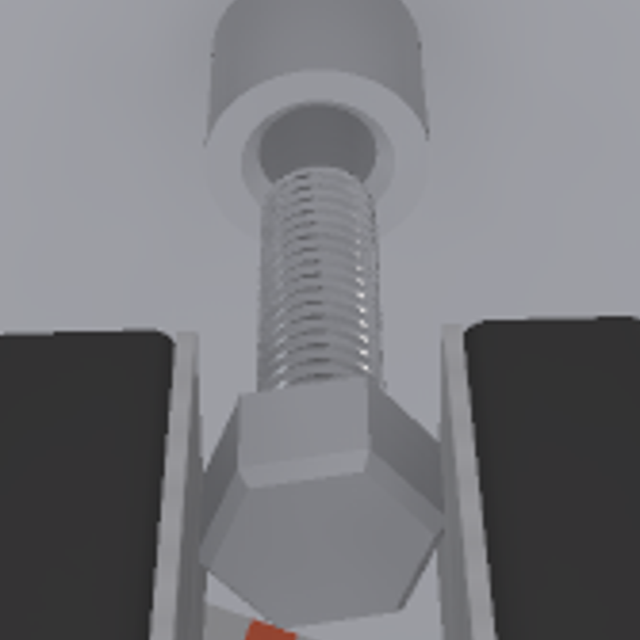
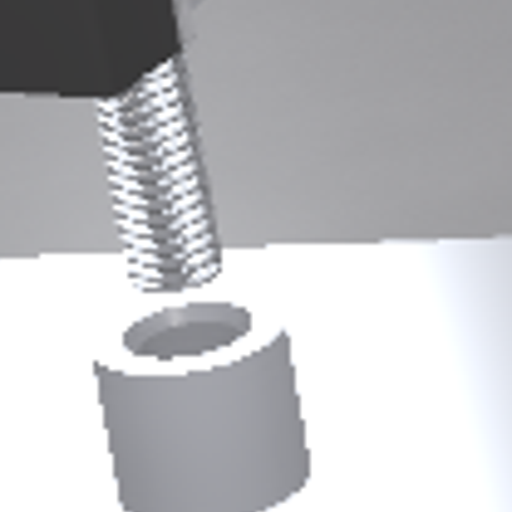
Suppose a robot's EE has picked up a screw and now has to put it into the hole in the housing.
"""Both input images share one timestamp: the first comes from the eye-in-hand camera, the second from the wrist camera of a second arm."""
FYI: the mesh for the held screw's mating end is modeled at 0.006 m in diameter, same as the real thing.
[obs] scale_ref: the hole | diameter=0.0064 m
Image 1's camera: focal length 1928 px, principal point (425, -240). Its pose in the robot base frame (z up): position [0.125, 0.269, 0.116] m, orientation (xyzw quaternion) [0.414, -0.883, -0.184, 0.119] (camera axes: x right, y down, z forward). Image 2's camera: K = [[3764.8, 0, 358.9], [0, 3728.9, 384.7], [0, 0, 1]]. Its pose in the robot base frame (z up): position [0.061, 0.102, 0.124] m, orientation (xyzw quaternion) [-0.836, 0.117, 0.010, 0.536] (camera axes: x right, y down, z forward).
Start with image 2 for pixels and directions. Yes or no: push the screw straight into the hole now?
Yes. It's lined up and straight, so slide it straight in.
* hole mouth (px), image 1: (318, 164)
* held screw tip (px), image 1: (318, 209)
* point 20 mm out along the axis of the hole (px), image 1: (321, 441)
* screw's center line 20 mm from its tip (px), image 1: (322, 507)
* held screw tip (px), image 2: (176, 275)
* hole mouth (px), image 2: (187, 330)
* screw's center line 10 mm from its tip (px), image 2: (149, 122)
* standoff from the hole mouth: 4 mm
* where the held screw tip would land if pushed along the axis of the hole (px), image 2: (186, 329)
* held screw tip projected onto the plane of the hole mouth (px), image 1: (318, 165)
